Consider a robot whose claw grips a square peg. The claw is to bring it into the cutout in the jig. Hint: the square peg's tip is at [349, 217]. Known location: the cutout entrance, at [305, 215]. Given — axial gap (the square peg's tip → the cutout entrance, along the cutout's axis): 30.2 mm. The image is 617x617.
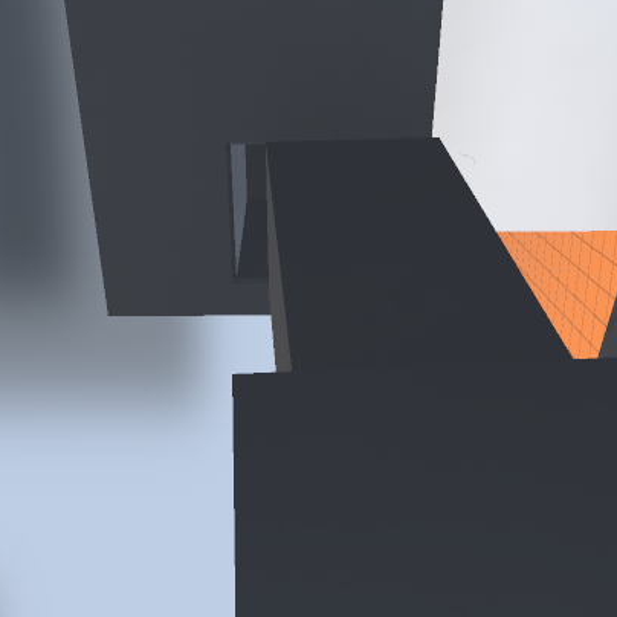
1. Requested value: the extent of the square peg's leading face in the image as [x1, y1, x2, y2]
[271, 141, 431, 286]
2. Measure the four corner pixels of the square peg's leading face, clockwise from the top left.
[271, 145], [431, 141], [419, 281], [273, 286]
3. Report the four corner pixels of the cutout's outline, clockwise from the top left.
[230, 145], [381, 145], [374, 279], [236, 279]
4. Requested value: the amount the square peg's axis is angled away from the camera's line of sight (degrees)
26°
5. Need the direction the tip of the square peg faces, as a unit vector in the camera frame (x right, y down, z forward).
[-0.08, -0.55, 0.83]
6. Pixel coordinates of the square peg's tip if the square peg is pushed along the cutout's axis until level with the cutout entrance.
[342, 168]
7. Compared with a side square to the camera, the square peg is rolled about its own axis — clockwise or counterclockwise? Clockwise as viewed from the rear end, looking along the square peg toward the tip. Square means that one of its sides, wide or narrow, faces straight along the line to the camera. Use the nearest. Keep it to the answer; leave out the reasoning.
clockwise
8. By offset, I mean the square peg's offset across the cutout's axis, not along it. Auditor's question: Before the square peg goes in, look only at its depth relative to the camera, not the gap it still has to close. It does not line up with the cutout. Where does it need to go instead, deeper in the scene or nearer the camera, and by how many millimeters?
Deeper in the scene, 11.9 mm
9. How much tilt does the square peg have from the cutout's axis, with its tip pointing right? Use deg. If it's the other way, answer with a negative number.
-4
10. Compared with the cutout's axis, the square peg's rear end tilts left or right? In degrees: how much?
right, 4°
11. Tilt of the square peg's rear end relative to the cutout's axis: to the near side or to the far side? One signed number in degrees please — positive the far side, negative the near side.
+2
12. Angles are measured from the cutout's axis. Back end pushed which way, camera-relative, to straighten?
Toward the camera.
